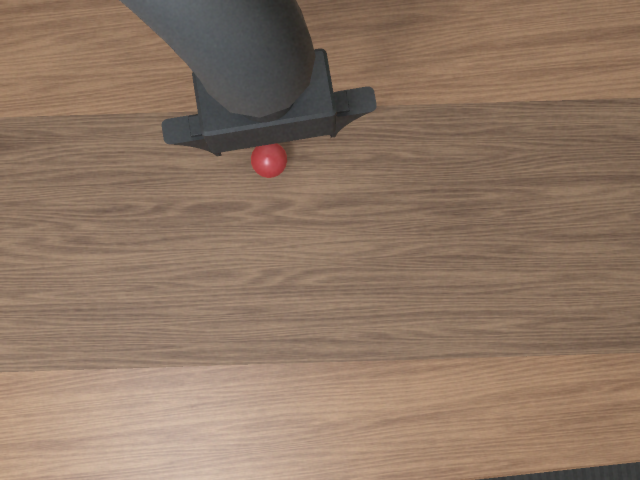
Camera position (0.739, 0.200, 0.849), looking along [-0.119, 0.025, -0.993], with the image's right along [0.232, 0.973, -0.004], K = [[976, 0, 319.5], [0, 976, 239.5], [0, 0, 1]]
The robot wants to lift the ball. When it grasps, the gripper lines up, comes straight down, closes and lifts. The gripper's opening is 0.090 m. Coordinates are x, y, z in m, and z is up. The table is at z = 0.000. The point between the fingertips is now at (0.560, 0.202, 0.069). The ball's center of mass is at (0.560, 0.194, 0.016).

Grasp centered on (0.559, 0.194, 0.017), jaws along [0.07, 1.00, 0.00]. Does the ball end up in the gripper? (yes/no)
yes
